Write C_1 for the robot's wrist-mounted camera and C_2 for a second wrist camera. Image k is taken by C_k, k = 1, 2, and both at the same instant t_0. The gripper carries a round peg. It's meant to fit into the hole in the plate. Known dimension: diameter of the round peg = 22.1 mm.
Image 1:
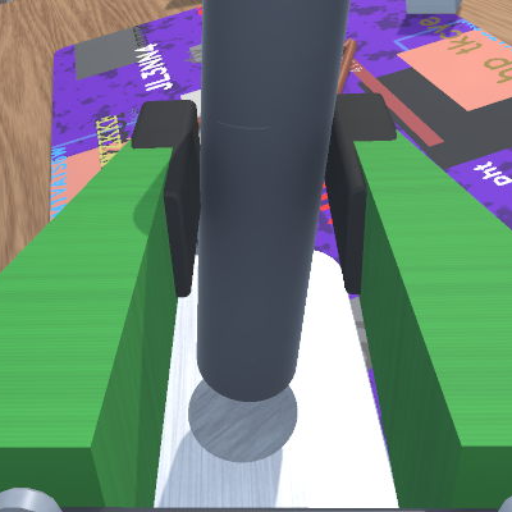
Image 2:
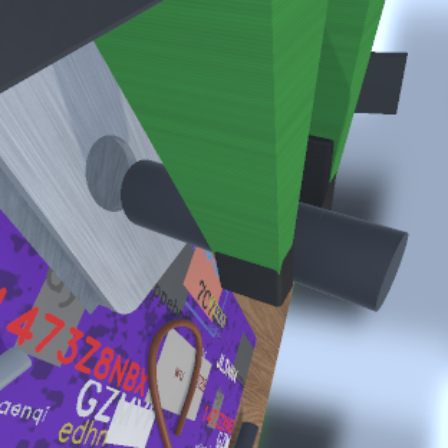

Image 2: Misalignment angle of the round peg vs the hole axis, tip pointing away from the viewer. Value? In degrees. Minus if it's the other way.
4

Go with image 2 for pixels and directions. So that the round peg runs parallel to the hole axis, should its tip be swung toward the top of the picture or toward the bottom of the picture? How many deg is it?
3° down

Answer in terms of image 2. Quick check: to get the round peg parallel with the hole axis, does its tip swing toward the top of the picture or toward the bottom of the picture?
down

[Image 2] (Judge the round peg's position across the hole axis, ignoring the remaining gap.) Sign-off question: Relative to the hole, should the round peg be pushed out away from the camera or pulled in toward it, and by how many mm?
In toward the camera, 1 mm

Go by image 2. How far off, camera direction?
1 mm too far from the camera.

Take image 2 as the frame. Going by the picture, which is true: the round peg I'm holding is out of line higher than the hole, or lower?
lower

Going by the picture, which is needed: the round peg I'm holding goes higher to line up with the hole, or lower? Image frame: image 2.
higher
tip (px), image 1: [246, 357]
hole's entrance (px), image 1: [242, 409]
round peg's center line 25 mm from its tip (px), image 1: [253, 274]
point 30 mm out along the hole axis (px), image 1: [235, 316]
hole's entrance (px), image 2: [114, 175]
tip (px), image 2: [145, 194]
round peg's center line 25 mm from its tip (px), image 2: [203, 212]
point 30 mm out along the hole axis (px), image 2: [186, 191]
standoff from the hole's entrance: 13 mm
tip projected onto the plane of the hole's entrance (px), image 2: [116, 187]
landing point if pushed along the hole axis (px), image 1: [249, 394]
